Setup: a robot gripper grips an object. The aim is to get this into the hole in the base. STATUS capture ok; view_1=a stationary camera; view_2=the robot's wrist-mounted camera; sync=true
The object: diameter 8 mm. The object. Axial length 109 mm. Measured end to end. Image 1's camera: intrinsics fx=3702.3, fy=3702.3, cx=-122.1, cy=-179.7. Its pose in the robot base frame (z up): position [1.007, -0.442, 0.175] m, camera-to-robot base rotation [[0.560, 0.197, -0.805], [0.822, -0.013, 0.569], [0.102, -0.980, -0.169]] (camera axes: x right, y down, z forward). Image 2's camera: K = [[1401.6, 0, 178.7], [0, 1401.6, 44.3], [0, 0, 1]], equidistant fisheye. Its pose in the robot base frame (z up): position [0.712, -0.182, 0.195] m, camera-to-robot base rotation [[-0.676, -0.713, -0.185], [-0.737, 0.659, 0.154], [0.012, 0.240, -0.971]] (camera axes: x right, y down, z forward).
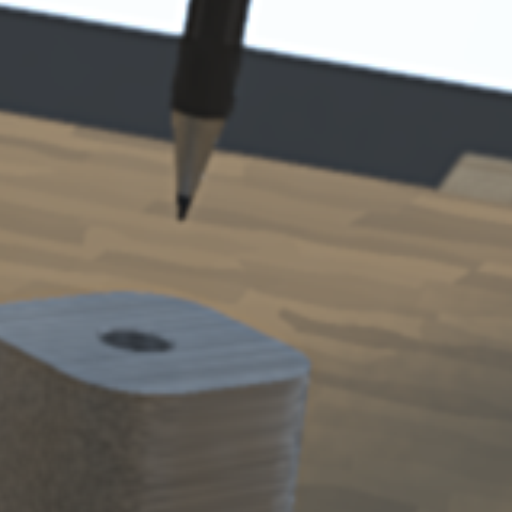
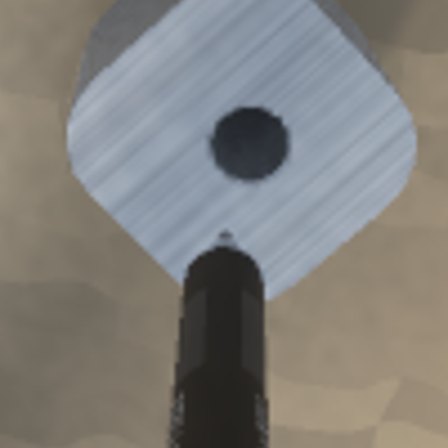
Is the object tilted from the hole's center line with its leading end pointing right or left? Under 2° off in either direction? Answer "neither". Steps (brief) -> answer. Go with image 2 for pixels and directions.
Leading end at (225, 233)
30 mm back along its center line: (221, 350)
If it were straight, that would be at (239, 354)
The difference has a component of 16.8 px left
At about 11.06 px/mm, that's 16.8 / 11.06 = 1.5 mm
Its tail end leans asin(1.5 / 30) = 3° that way, so its leading end points right
So: Right
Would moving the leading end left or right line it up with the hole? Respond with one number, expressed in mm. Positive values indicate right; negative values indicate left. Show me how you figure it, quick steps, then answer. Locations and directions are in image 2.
Leading end at (225, 233), hole at (250, 145)
Gap along the axis ≈ 14.4 mm
Pushed straight in, it lands at (220, 189)
Its miss has a component of 36.4 px left
Scale that way ≈ 8.36 px/mm
Offset = 36.4 / 8.36 = 4.4 mm
So: 4.4
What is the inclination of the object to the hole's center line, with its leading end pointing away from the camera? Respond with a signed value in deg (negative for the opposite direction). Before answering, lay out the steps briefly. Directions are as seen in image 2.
If it were straight, the object would be seen about 22° from end-on
It's seen about 21° from end-on
Its tail end leans 22 - 21 = 1° toward the camera, so its leading end points away from the camera
So: 1
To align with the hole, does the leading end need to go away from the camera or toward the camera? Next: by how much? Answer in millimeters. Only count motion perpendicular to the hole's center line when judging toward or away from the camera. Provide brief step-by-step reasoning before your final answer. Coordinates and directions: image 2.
Image 2: leading end at (225, 233), hole at (250, 145)
Image 1: leading end at (180, 220), hole at (136, 339)
Let g be the gap along the axis, d the offset away from image 2's camera, and s the offset to the right in image 2
s ≈ -4.4 mm
In image 2 it looks 9.0 mm out along the axis: 0.32 g + 0.95 d + 0.04 s = 9.0
In image 1 it looks 15.3 mm out along the axis: 0.96 g + 0.29 d - 0.03 s = 15.3
Solving: g = 14.3 mm, d = 4.8 mm
So: Toward, 4.8 mm
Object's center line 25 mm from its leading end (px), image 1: (214, 29)
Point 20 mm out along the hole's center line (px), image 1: (154, 184)
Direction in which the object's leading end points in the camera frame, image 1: [-0.15, 0.97, 0.19]
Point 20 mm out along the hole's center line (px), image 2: (261, 204)
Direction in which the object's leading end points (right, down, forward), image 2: [0.04, -0.23, 0.97]
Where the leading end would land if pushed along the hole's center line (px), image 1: (167, 330)
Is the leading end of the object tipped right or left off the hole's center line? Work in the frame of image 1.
Left
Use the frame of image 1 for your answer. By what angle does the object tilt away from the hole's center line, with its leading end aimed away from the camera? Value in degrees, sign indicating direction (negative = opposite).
1
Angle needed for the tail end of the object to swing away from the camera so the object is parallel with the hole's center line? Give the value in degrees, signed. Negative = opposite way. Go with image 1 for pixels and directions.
1
